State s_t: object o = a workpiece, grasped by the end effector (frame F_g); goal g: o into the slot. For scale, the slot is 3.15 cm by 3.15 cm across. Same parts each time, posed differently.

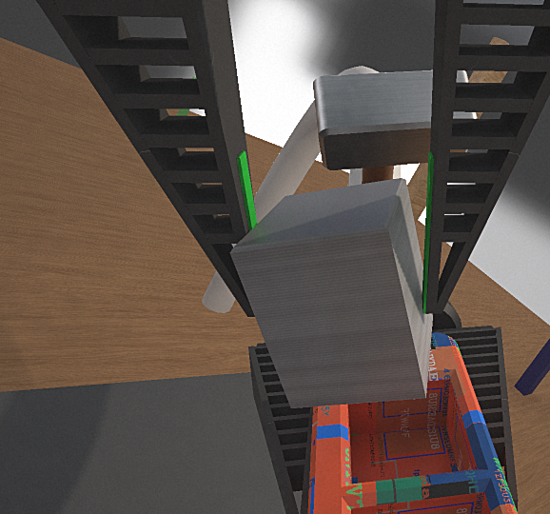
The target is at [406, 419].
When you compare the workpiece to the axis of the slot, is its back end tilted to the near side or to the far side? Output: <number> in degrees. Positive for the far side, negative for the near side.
3.9
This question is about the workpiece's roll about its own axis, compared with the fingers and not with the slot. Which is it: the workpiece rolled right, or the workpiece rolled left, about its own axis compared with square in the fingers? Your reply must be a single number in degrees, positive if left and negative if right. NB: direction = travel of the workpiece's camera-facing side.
8.9
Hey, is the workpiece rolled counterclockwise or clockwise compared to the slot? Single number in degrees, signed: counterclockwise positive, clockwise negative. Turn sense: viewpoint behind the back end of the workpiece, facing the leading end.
-13.3
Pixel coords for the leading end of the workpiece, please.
[369, 360]
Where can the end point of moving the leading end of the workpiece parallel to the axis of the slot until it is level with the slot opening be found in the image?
[371, 422]

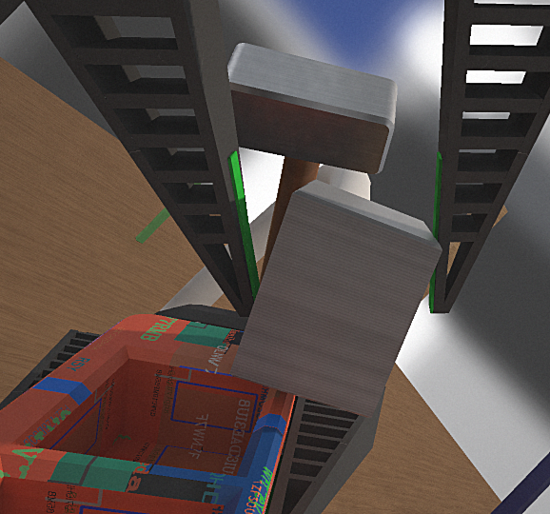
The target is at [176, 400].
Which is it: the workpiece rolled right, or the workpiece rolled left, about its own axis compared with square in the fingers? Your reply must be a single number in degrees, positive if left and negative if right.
-1.4
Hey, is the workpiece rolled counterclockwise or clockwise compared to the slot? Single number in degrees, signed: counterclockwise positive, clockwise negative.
-1.0
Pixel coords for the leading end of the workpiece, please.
[310, 365]
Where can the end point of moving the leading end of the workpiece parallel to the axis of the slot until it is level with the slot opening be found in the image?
[307, 379]

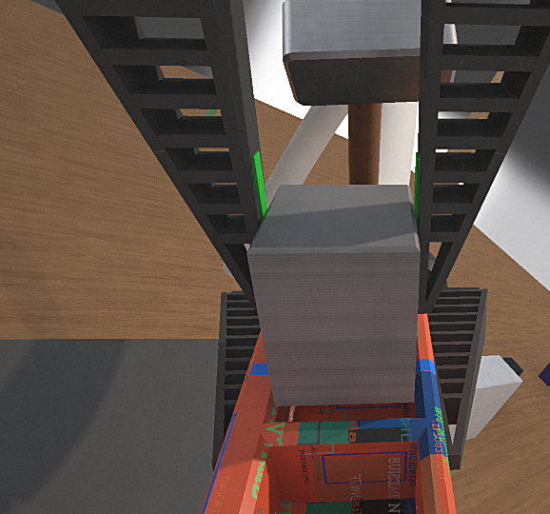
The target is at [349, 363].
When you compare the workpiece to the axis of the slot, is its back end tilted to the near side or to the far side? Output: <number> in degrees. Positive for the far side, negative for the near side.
0.0
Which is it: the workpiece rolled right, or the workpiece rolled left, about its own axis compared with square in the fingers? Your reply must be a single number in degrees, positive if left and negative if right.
0.0
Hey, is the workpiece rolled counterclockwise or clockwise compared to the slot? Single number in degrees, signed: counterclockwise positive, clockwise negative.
0.0
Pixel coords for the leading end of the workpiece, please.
[349, 358]
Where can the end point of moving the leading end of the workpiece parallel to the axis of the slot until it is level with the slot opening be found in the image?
[349, 363]

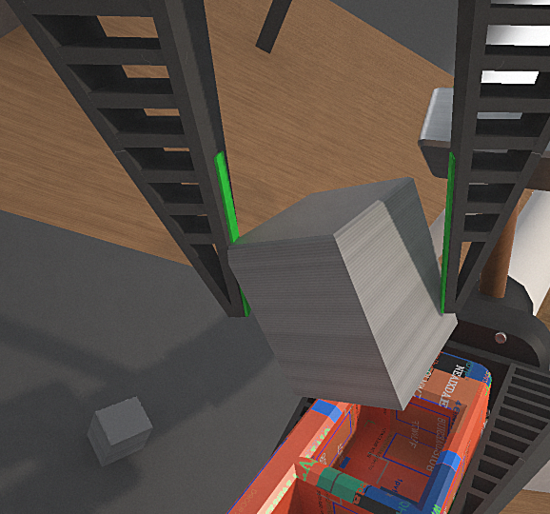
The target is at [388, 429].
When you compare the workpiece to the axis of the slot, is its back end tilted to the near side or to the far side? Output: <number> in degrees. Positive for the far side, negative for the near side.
9.4
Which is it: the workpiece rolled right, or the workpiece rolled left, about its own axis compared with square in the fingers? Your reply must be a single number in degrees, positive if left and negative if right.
31.2
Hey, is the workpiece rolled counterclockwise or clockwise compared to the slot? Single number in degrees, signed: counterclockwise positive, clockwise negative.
-2.2
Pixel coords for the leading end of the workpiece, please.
[380, 360]
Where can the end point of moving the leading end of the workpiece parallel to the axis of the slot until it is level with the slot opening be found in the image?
[381, 437]

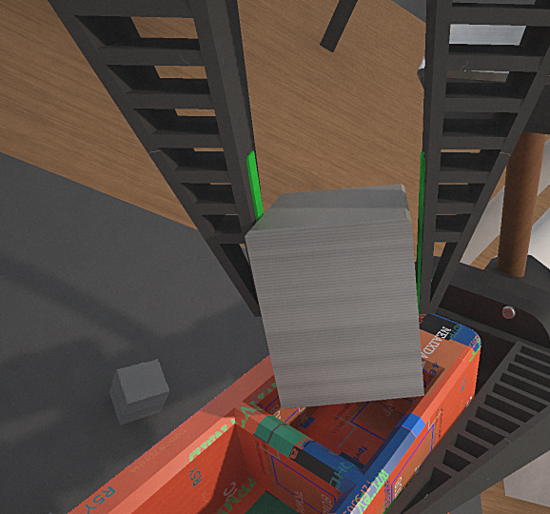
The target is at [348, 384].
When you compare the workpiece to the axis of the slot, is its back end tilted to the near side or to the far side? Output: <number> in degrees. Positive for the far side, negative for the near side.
10.4
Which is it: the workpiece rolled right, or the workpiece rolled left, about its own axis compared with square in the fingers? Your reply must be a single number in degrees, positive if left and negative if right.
0.4
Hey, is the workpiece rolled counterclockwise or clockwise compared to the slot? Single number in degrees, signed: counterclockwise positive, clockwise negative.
34.8
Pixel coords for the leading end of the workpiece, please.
[357, 363]
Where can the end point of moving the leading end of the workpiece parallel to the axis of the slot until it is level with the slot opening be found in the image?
[358, 379]
